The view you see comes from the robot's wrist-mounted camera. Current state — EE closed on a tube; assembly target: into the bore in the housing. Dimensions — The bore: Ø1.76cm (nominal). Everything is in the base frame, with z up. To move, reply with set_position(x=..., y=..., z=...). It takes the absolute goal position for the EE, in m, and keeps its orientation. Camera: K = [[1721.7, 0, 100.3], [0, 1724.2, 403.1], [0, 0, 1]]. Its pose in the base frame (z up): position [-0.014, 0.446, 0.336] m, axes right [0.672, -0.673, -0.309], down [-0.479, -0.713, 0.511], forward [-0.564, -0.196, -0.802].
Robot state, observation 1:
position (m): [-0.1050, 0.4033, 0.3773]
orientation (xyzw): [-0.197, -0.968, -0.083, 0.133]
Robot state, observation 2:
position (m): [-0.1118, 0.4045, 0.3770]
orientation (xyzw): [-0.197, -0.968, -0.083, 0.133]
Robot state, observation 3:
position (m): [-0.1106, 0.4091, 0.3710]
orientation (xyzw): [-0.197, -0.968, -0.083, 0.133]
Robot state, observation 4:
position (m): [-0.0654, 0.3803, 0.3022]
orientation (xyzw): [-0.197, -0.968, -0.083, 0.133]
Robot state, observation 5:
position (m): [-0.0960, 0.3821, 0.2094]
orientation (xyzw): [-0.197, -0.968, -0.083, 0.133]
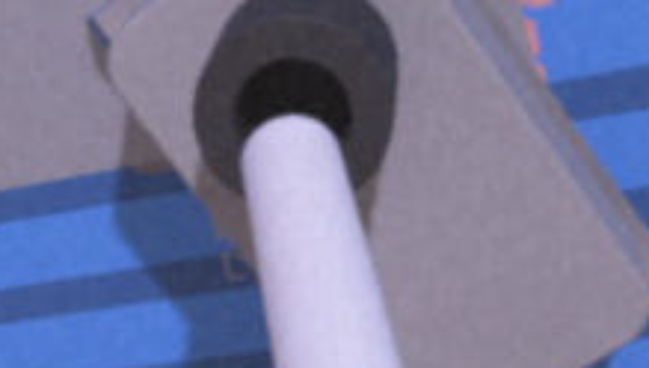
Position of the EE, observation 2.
[-0.1118, 0.4045, 0.3770]

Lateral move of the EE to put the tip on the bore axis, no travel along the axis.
set_position(x=-0.0943, y=0.3852, z=0.2091)

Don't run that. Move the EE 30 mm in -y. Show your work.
Now at [-0.0960, 0.3821, 0.2094]
Move by [0.0000, -0.0300, 0.0000]
x: -0.0960 + 0.0000 = -0.0960
y: 0.3821 - 0.0300 = 0.3521
z: 0.2094 + 0.0000 = 0.2094
So: set_position(x=-0.0960, y=0.3521, z=0.2094)
